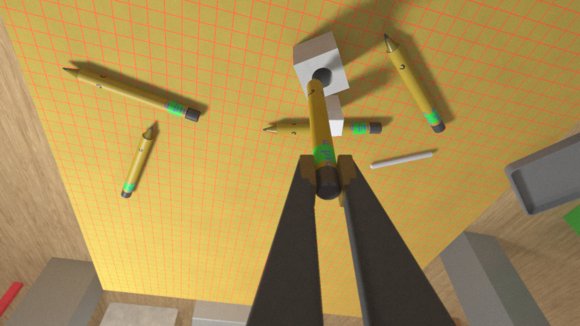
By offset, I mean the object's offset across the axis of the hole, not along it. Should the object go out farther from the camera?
Yes

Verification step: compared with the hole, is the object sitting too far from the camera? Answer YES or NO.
NO

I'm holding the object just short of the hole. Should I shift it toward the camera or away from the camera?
I should shift it away from the camera.

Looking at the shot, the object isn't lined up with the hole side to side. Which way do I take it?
Right

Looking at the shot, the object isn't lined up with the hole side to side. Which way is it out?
Left

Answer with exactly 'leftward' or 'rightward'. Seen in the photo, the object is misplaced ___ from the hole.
leftward
